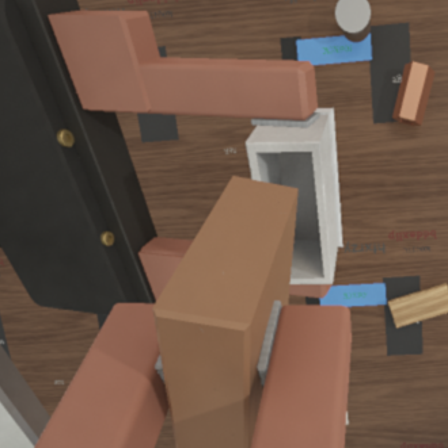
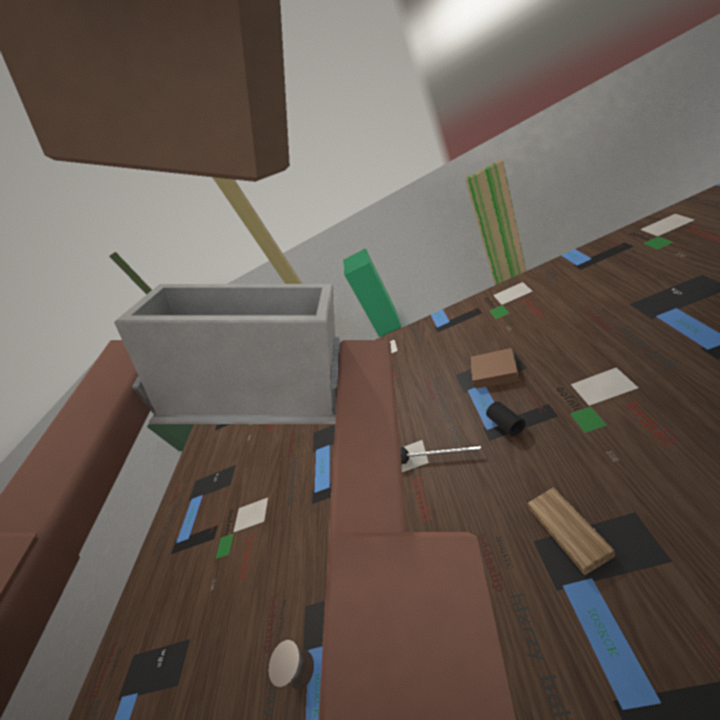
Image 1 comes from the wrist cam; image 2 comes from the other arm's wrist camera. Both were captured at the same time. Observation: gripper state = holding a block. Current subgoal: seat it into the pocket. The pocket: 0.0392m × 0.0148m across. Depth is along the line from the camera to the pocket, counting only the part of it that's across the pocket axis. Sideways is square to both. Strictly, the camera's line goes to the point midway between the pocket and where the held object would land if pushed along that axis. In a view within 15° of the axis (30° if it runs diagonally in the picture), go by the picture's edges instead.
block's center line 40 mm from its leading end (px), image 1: (216, 379)
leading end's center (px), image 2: (174, 165)
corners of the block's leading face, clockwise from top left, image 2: (54, 160), (110, 153), (284, 170), (255, 181)
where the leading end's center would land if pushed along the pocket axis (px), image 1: (281, 207)
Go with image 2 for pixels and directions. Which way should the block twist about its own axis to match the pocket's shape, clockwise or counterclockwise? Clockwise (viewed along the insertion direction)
counterclockwise
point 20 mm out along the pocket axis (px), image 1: (282, 255)
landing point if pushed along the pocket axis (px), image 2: (211, 305)
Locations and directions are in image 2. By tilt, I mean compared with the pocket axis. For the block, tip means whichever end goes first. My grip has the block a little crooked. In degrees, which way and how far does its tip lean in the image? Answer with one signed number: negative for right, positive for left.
2°
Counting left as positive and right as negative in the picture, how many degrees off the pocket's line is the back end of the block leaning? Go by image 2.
-2°
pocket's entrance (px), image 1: (293, 221)
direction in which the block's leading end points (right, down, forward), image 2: [-0.06, 0.80, 0.60]
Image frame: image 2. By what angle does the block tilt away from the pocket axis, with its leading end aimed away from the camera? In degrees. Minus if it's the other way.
+3
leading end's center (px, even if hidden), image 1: (263, 255)
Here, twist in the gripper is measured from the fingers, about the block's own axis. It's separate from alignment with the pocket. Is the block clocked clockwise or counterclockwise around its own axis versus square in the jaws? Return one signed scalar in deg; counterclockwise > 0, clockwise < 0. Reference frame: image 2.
-11
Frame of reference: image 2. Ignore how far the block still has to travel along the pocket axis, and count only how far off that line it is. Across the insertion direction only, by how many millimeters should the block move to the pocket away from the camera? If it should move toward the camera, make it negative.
+0.9 mm
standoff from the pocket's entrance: 27.2 mm
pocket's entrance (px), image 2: (234, 300)
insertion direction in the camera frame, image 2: [0.00, 0.82, 0.57]
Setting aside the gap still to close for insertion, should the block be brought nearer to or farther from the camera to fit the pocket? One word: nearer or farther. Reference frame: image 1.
farther
